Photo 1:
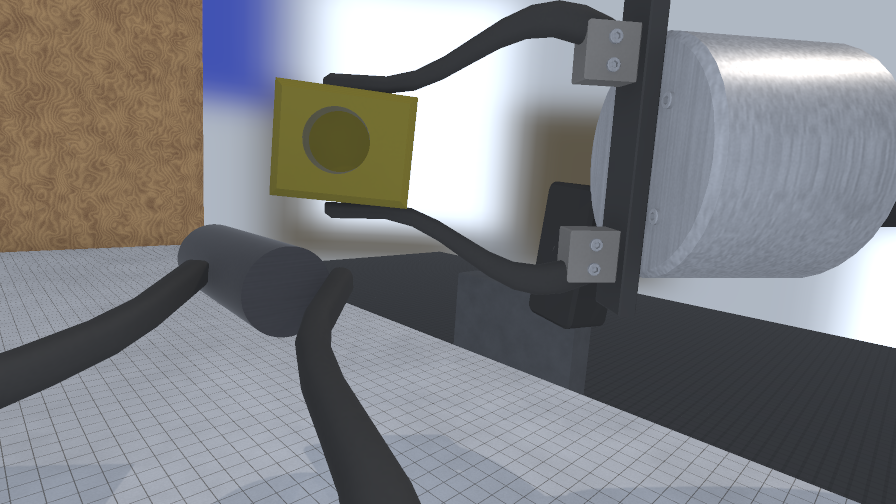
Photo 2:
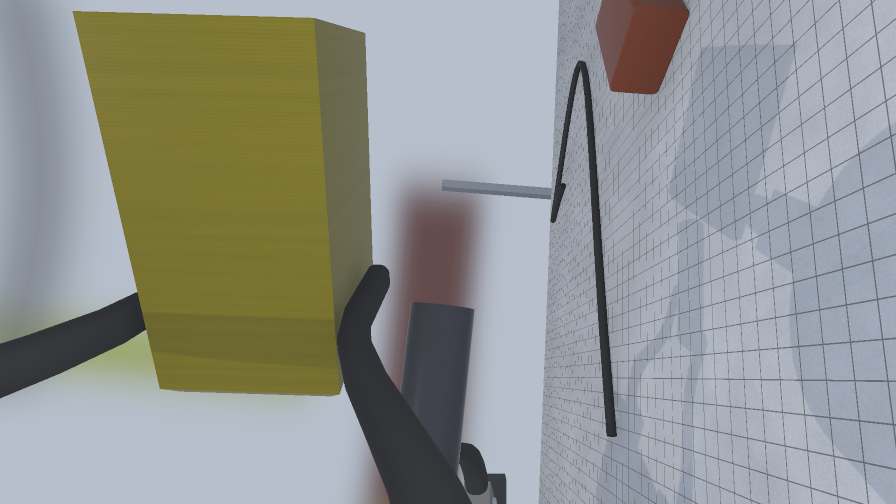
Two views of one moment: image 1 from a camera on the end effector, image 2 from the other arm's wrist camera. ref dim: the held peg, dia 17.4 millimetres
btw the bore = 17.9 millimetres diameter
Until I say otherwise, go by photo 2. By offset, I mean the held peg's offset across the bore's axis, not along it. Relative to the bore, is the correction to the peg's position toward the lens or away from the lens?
Toward the lens
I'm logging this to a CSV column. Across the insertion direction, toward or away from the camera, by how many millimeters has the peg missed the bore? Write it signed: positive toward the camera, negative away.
-21.8
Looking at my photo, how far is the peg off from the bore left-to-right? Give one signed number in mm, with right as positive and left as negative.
+37.8 mm
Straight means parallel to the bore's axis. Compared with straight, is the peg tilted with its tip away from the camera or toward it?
It's tilted with its tip away from the camera.
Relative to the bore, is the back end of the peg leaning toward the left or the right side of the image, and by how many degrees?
Toward the left side, 10 degrees
